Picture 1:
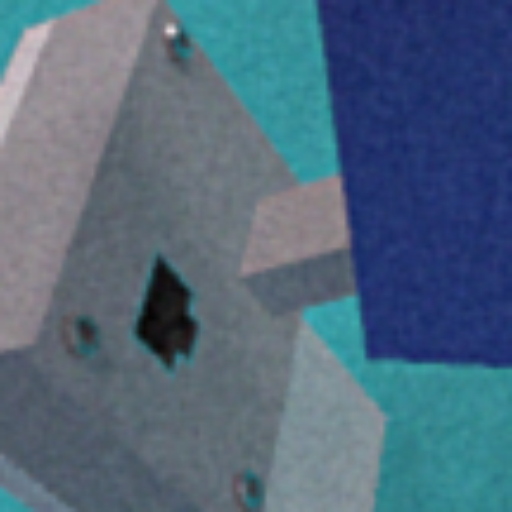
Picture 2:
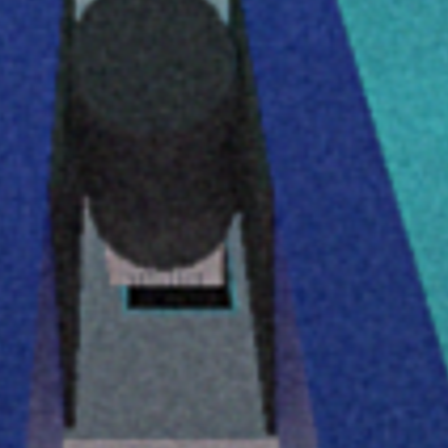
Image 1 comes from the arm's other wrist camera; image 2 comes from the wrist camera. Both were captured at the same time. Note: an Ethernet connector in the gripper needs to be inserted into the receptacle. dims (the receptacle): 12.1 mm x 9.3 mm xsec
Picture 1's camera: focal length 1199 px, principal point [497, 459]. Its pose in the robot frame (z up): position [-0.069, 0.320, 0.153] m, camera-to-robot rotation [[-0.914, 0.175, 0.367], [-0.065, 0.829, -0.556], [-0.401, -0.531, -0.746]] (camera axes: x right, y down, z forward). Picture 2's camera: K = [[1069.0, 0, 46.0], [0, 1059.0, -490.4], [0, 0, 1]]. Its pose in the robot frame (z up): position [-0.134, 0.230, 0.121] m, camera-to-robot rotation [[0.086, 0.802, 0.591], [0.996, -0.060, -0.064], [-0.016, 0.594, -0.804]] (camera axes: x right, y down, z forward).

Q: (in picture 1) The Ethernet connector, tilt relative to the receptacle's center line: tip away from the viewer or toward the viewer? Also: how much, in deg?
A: 0 degrees
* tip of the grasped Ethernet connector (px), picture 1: [264, 258]
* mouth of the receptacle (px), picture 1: [164, 312]
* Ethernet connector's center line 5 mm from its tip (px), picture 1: [303, 247]
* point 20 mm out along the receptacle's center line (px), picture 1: [314, 272]
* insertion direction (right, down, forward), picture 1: [-0.91, 0.17, 0.37]
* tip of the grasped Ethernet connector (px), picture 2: [164, 249]
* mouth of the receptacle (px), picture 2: [177, 273]
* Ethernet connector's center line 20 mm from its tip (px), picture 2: [159, 169]
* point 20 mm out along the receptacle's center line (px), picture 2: [174, 203]
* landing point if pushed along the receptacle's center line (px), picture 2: [167, 299]
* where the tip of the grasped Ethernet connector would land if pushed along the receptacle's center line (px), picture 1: [153, 289]

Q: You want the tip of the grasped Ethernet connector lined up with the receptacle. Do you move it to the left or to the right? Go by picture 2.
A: right

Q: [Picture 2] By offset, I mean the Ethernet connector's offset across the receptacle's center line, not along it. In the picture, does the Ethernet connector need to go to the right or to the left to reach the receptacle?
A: It needs to go to the right.

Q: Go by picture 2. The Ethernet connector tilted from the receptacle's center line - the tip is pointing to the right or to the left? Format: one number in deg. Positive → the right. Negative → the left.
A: 0
